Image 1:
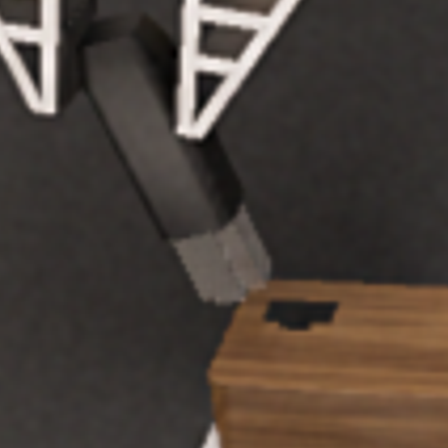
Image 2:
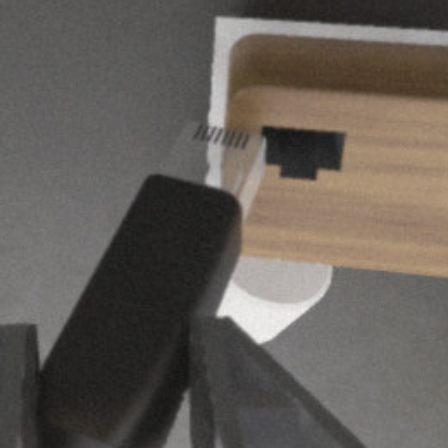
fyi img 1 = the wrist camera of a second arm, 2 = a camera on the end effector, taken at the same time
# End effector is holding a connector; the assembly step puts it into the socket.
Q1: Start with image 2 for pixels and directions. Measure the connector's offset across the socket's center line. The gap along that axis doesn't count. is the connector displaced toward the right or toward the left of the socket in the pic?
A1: toward the left
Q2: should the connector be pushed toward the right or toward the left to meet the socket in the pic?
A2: toward the right
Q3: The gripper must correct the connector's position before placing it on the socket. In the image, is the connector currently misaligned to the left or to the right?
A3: To the left
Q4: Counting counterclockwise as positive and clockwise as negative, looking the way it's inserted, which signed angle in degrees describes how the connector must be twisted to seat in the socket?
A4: -3°
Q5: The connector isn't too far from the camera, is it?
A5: No, it isn't.
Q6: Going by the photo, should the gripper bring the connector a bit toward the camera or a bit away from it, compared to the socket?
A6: A bit away from the camera, 3.4 mm.
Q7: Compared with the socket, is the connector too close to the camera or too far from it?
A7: Too close
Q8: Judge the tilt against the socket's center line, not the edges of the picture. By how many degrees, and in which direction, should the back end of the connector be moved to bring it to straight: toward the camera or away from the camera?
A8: 4°, toward the camera
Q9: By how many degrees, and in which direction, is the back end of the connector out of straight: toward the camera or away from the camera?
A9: 4°, away from the camera
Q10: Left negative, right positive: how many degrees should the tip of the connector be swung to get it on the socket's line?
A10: -16°
